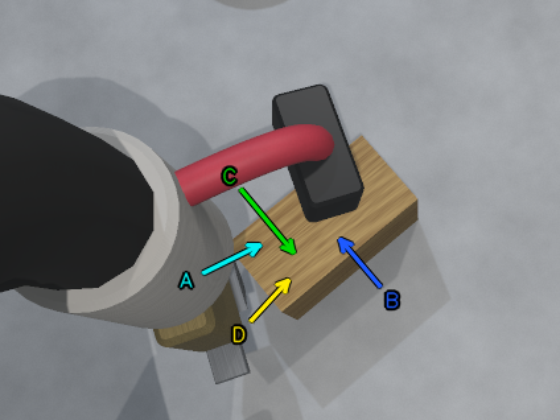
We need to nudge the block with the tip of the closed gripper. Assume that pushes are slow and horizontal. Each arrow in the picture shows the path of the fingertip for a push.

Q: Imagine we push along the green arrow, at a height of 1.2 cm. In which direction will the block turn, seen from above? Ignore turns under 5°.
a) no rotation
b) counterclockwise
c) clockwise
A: b
